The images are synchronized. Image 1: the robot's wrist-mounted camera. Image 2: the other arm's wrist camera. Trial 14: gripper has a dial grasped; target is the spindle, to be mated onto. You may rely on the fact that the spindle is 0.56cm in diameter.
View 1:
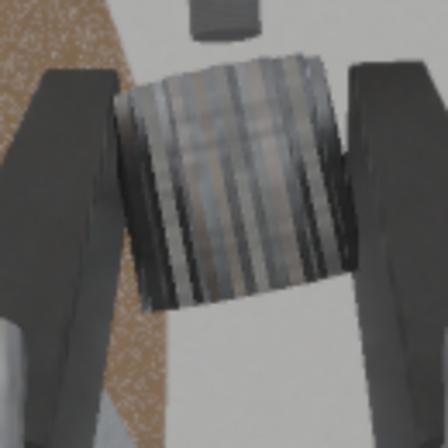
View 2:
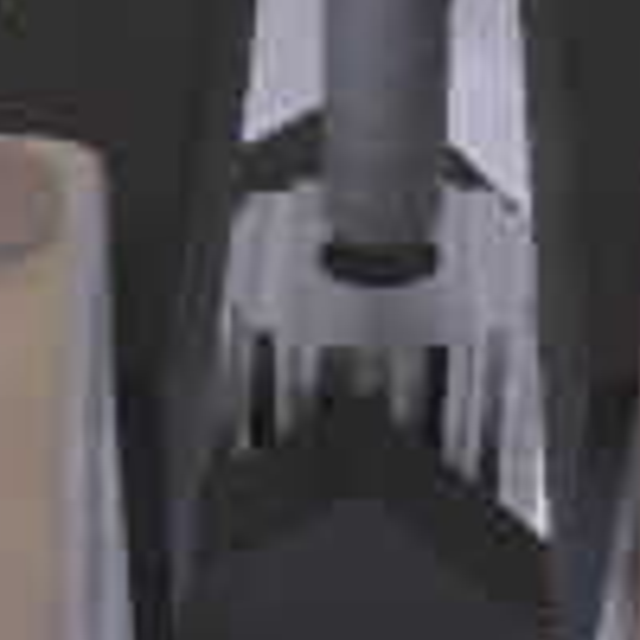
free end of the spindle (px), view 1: (226, 36)
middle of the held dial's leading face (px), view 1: (214, 85)
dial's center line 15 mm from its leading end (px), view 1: (252, 273)
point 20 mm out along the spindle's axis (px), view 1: (241, 291)
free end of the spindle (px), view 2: (382, 210)
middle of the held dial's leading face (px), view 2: (378, 256)
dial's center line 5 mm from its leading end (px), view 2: (374, 340)
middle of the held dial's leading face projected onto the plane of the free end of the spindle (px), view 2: (380, 195)
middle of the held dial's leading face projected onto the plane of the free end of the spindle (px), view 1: (211, 36)

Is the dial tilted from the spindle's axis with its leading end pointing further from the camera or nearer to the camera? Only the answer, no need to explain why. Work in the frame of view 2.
further

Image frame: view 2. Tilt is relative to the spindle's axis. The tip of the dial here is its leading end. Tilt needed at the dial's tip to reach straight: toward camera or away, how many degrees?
Toward, 8°

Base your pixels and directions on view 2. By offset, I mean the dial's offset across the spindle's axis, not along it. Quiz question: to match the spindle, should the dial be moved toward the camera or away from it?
Toward it

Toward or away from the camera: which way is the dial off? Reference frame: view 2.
Away from the camera
